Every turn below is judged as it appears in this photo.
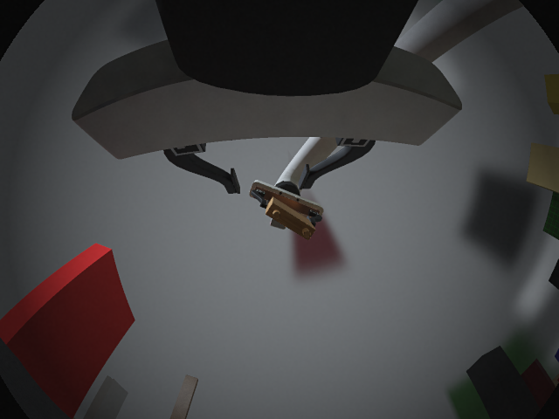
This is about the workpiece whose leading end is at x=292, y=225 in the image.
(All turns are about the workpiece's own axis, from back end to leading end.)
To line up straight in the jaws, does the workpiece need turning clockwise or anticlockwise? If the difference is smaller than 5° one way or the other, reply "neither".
anticlockwise
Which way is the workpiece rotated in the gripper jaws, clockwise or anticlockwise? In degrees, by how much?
clockwise, 11°
